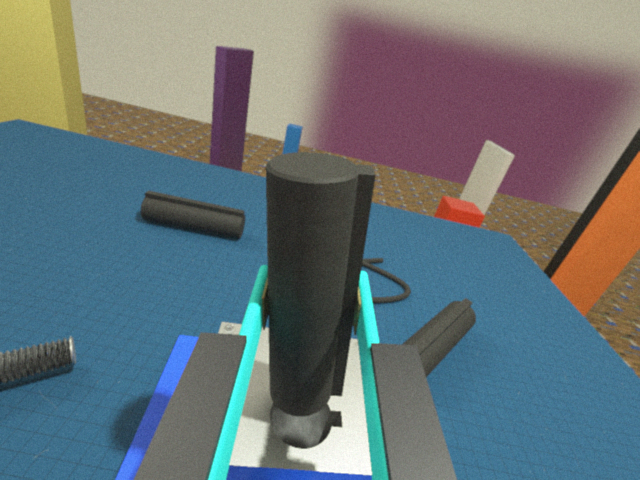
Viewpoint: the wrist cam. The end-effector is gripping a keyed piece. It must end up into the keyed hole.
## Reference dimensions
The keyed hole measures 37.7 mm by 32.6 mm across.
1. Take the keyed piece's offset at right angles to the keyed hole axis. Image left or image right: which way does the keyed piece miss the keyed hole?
Image left
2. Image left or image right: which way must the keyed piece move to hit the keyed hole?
Image right
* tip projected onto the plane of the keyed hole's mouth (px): (297, 400)
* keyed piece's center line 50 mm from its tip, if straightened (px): (321, 317)
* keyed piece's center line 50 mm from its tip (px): (304, 315)
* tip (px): (300, 388)
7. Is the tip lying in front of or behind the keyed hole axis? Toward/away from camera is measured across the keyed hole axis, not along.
behind
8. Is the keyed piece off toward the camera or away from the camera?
away from the camera
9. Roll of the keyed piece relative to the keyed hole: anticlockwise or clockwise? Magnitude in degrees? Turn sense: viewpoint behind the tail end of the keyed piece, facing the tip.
clockwise, 3°
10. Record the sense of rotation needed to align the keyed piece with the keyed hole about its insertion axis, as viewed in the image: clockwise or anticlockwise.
anticlockwise
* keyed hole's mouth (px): (301, 415)
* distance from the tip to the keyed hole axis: 9 mm
